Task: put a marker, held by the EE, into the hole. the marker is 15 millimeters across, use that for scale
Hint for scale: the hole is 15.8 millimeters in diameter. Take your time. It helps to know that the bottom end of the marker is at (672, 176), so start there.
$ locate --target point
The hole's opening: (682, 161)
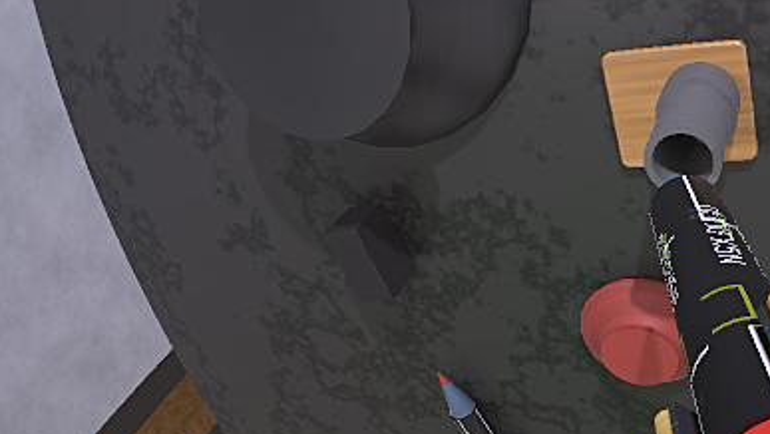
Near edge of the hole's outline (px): (690, 135)
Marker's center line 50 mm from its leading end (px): (706, 261)
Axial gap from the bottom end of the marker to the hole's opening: 9.0 mm
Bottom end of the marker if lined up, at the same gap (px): (677, 179)
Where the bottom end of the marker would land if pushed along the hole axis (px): (678, 158)
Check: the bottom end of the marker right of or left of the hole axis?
Left
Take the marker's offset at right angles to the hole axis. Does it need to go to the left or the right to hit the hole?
right
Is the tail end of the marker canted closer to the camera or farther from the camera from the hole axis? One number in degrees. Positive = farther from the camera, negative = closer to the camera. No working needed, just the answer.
-16
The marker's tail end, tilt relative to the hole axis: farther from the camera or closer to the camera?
Closer
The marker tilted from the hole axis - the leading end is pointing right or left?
Left
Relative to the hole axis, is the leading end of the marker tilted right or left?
Left
